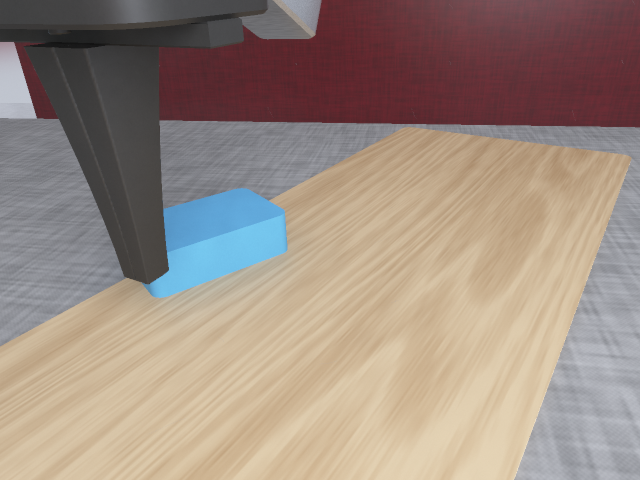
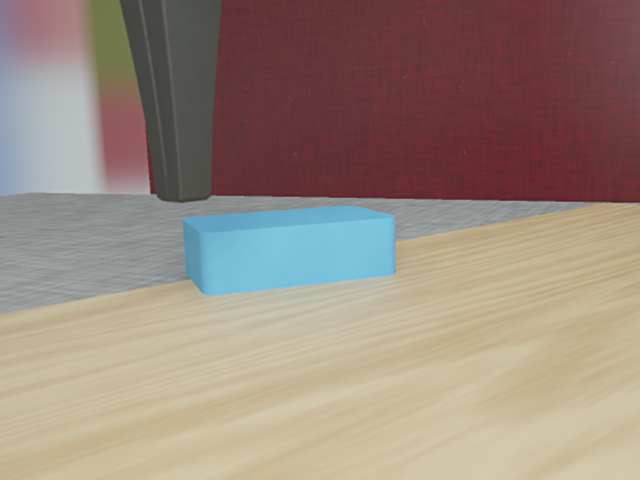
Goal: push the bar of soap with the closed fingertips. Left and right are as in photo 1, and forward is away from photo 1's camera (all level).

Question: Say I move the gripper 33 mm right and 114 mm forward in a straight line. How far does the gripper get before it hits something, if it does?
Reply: All the way
